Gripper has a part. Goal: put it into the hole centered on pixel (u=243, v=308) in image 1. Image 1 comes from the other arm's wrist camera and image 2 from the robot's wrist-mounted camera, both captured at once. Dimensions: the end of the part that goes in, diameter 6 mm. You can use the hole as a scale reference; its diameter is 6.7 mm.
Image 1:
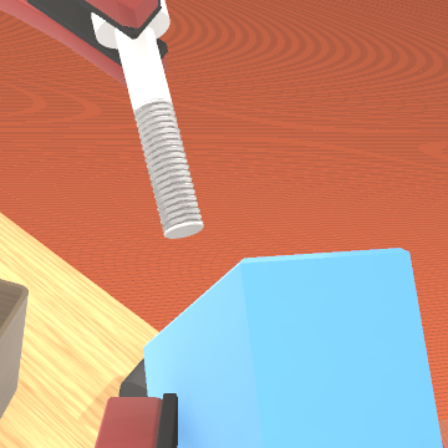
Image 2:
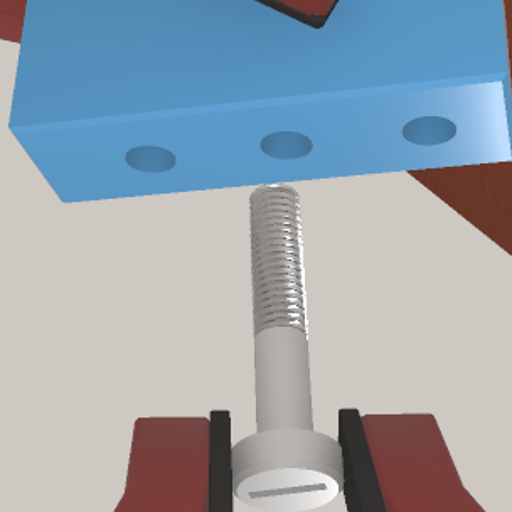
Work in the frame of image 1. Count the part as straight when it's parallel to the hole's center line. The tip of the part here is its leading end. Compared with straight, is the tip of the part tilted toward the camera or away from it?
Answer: The tip is tilted 3° toward the camera.
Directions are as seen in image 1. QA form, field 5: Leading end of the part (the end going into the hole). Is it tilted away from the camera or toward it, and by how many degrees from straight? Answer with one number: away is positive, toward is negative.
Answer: -3°
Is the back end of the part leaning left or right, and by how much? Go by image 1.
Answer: Left, 7°
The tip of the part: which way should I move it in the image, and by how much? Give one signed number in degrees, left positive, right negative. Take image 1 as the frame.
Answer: 7°
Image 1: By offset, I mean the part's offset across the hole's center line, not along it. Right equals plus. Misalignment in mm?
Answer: -7 mm
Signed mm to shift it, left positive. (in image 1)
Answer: -7 mm
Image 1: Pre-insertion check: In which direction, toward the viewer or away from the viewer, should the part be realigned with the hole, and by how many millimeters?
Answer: Away from the viewer, 2 mm
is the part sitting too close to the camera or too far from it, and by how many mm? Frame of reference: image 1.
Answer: too close to the camera, 2 mm
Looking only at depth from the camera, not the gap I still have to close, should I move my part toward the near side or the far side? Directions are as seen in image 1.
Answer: Toward the far side.
